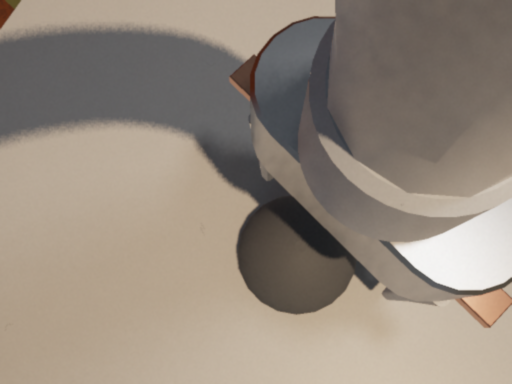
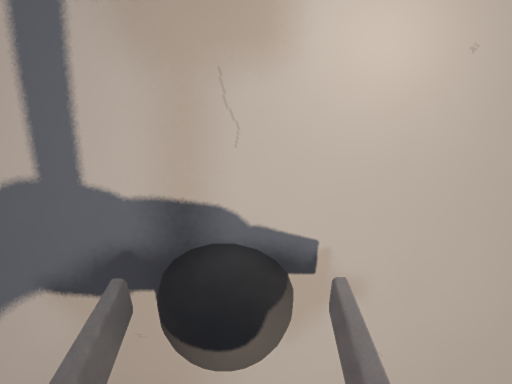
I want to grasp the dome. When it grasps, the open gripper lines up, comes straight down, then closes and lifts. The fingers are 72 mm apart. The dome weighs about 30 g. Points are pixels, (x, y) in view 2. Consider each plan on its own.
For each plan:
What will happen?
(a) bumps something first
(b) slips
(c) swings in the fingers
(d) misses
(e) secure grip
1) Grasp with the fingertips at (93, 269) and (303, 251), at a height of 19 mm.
d
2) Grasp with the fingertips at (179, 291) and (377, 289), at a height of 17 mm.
a
